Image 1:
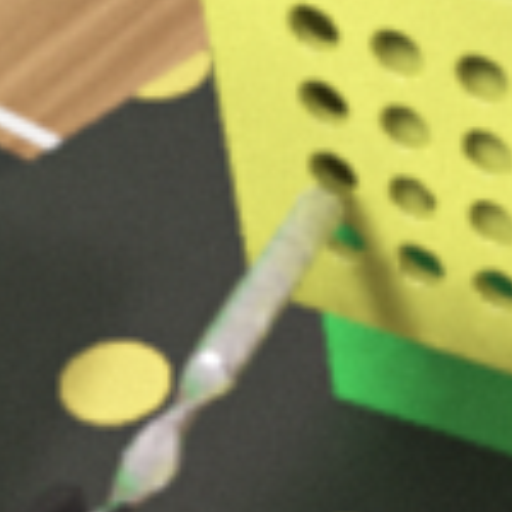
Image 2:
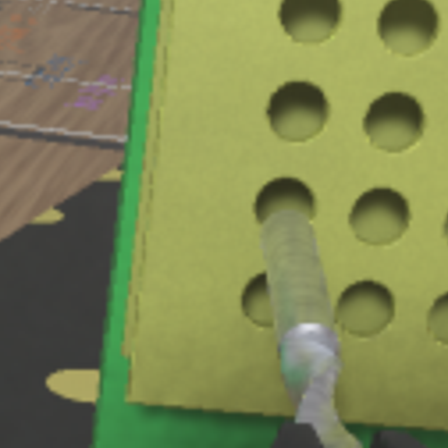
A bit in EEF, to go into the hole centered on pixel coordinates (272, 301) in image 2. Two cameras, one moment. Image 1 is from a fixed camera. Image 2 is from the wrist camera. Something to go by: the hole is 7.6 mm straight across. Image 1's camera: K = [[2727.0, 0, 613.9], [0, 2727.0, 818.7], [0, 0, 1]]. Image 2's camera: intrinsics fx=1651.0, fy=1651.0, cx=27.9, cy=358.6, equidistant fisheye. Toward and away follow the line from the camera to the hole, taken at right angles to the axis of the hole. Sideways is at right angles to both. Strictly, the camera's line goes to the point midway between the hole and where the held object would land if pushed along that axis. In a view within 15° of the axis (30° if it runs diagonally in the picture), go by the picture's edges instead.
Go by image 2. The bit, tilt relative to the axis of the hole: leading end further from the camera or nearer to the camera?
nearer
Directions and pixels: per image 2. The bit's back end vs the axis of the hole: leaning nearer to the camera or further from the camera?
further
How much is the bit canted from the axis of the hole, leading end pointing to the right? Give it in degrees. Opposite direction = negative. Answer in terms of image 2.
5
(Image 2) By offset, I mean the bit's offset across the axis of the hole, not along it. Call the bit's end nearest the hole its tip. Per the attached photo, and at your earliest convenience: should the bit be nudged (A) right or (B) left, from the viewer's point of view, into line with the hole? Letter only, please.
B
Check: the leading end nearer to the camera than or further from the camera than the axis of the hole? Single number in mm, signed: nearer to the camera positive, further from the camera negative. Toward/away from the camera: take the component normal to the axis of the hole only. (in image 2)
9
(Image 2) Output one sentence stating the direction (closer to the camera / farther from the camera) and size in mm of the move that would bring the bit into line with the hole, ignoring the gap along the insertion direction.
Move it 9 mm farther from the camera.
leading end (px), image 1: (326, 200)
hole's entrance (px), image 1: (342, 241)
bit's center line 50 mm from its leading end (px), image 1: (140, 479)
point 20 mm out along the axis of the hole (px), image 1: (272, 335)
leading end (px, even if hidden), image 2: (286, 232)
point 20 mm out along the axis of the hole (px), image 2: (292, 356)
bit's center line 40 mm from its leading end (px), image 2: (317, 393)
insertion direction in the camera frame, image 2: [0.02, -0.35, 0.94]
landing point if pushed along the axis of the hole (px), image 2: (283, 226)
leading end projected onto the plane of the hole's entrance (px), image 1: (335, 188)
